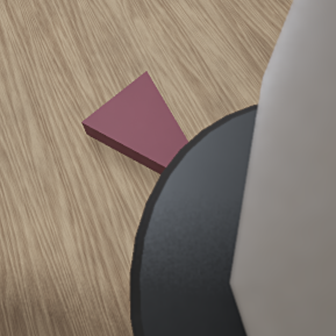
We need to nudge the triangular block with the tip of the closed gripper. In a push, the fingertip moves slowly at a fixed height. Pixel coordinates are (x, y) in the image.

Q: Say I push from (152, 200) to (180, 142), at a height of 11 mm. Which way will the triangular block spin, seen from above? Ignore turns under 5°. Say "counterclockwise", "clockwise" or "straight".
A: counterclockwise

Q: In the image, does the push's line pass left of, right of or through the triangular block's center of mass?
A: Right of it

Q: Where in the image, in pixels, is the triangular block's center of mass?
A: (147, 132)

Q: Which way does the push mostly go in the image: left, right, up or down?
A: up
